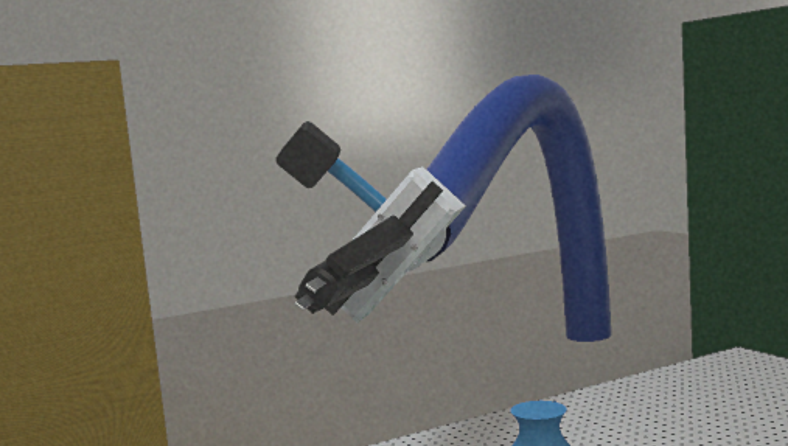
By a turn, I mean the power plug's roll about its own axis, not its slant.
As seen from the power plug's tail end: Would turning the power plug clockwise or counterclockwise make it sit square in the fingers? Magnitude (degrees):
8° counterclockwise
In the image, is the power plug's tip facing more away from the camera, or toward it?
toward
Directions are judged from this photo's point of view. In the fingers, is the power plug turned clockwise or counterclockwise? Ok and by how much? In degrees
8° counterclockwise
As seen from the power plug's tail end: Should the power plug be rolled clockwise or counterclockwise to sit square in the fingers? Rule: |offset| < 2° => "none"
counterclockwise
